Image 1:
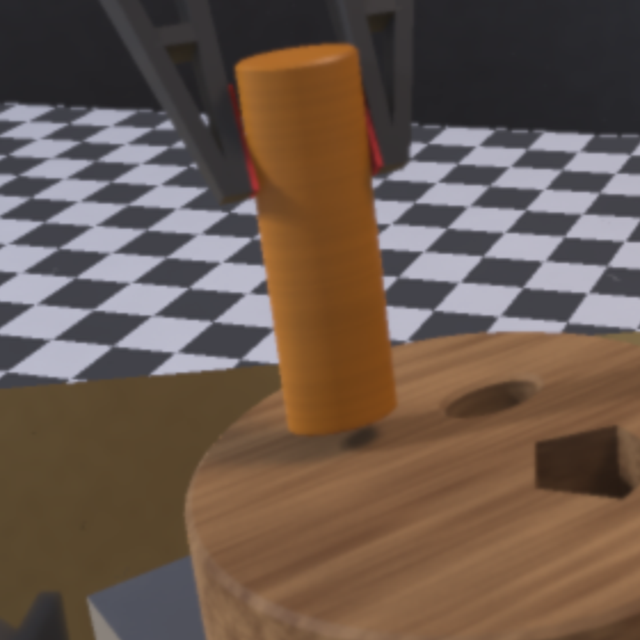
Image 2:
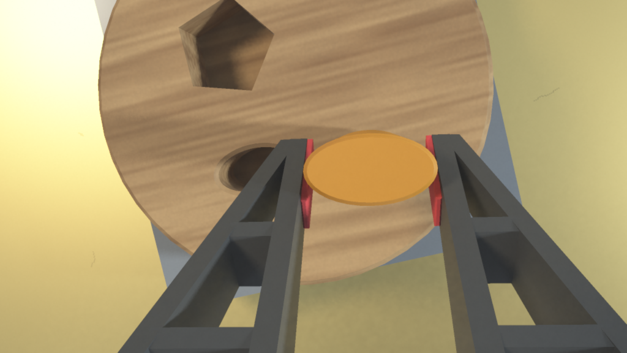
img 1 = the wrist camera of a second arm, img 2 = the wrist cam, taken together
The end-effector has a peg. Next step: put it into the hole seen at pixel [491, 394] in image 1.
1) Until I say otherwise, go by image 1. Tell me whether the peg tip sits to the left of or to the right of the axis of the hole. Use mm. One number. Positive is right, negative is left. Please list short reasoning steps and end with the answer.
Leading end at (343, 418), hole at (491, 394)
Gap along the axis ≈ 4.7 mm
Pushed straight in, it lands at (346, 443)
Its miss has a component of 149.1 px left
Scale that way ≈ 5.94 px/mm
Offset = 149.1 / 5.94 = 25.1 mm
Answer: -25.1
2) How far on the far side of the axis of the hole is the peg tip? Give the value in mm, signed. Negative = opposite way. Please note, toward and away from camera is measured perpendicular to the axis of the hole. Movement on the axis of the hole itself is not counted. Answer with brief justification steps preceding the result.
Leading end at (343, 418), hole at (491, 394)
Gap along the axis ≈ 4.7 mm
Pushed straight in, it lands at (346, 443)
Its miss has a component of 32.3 px to the near side
Scale that way ≈ 2.84 px/mm
Offset = 32.3 / 2.84 = 11.4 mm
Answer: -11.4
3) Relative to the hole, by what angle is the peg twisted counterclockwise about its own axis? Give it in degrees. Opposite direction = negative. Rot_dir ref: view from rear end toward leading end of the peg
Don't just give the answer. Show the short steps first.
Across its leading end, its midline runs from (293, 431) to (392, 405)
Matched to the hole, that would run from (297, 435) to (388, 401)
So it's rolled about 12° clockwise
Answer: -12
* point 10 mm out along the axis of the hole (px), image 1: (487, 343)
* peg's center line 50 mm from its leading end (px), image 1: (306, 126)
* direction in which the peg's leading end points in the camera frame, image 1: [0.05, 0.92, 0.39]
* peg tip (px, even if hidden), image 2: (369, 151)
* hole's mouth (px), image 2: (255, 169)
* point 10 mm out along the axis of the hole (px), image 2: (247, 172)
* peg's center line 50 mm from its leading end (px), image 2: (369, 165)
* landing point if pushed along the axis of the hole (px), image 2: (369, 151)
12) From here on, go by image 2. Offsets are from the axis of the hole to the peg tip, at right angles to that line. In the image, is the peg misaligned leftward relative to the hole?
No
